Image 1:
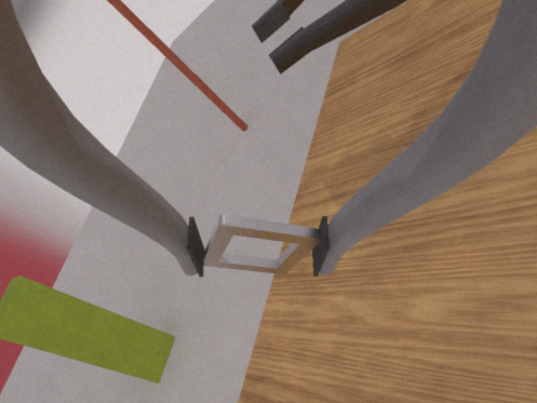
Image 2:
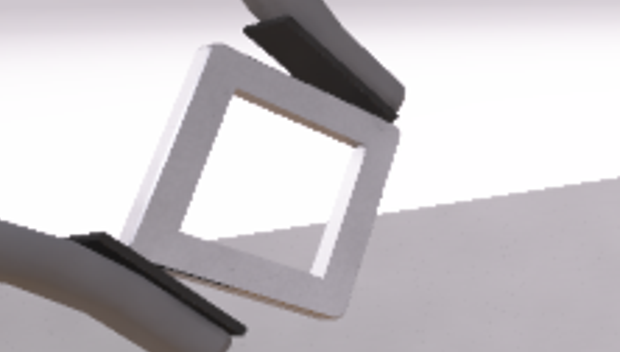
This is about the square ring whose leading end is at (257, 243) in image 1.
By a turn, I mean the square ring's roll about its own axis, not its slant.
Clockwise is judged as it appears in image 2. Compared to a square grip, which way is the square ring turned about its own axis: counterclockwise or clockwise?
counterclockwise
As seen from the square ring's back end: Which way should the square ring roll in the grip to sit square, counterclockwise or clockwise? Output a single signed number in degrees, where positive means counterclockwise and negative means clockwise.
17
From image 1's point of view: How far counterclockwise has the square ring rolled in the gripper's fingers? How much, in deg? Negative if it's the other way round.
-17
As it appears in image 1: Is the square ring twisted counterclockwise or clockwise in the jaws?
clockwise
